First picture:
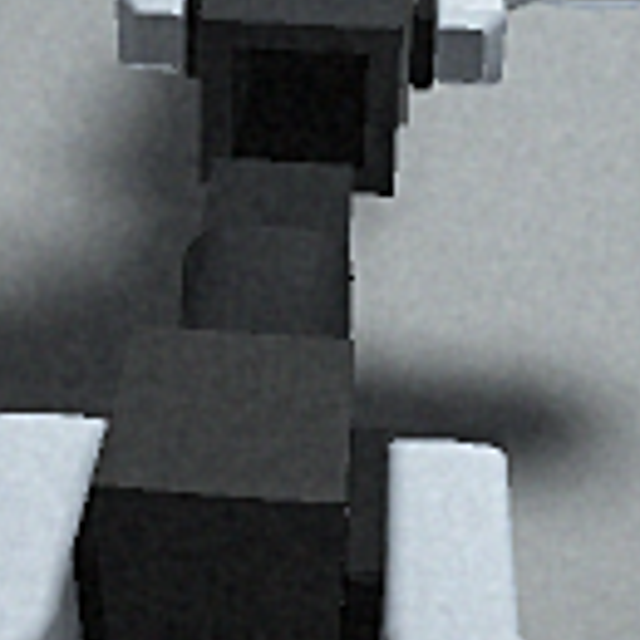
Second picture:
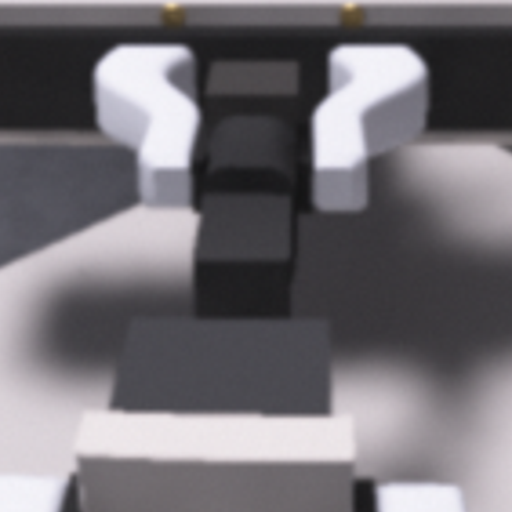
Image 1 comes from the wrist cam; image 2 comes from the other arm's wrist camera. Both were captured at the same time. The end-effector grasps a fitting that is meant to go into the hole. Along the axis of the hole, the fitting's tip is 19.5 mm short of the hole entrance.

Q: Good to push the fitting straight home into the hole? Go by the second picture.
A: Yes. It's lined up and straight, so slide it straight in.
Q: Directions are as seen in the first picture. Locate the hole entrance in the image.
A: (298, 109)
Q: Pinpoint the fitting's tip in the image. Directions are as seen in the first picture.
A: (283, 216)
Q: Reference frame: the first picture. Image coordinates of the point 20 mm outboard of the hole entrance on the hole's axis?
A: (283, 219)
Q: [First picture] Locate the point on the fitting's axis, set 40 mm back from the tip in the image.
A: (236, 543)
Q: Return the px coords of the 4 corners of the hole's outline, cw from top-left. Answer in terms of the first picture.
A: (231, 46), (368, 53), (363, 170), (231, 163)
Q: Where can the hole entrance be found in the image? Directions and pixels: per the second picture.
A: (232, 394)
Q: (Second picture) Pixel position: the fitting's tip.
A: (241, 299)
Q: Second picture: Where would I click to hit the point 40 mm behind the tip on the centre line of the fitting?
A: (254, 164)
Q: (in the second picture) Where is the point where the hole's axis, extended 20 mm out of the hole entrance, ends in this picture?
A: (241, 297)
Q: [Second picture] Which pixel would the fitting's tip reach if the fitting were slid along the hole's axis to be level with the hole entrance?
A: (232, 394)
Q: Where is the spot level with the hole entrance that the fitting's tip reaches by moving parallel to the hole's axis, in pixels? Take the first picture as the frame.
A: (298, 109)
